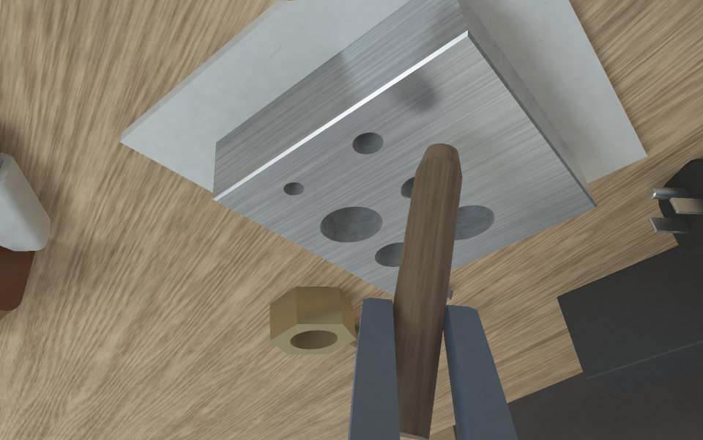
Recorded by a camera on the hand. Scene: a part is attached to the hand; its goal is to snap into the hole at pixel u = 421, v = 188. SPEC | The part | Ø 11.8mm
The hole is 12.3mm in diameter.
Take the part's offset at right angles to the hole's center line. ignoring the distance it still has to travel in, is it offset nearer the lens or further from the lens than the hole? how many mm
nearer the lens, 26 mm
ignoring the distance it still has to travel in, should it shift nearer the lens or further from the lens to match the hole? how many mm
further from the lens, 26 mm
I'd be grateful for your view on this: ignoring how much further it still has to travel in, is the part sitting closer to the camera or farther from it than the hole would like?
closer
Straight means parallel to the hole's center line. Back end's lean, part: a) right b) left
b
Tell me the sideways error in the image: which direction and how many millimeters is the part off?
Right, 8 mm
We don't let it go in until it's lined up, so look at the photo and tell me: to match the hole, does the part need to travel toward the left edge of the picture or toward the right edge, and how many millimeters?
Toward the left edge, 8 mm
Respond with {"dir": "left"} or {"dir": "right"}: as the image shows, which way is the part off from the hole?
{"dir": "right"}
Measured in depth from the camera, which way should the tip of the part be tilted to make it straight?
Away from the camera
